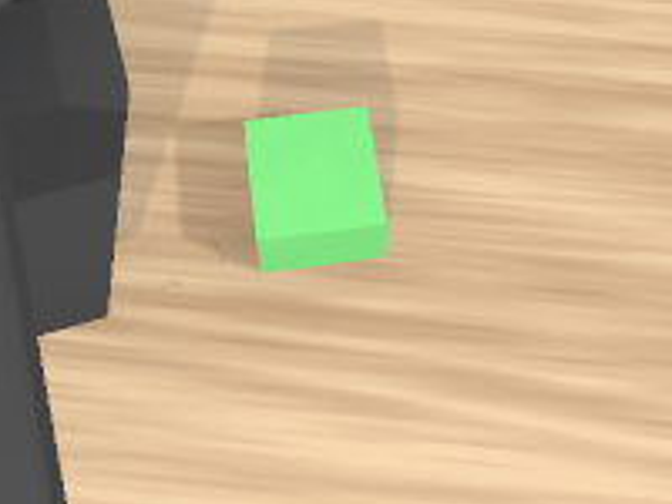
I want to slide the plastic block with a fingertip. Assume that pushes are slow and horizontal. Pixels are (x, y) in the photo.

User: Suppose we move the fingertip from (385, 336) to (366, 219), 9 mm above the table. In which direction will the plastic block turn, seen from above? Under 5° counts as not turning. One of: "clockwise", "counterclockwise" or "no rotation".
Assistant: counterclockwise
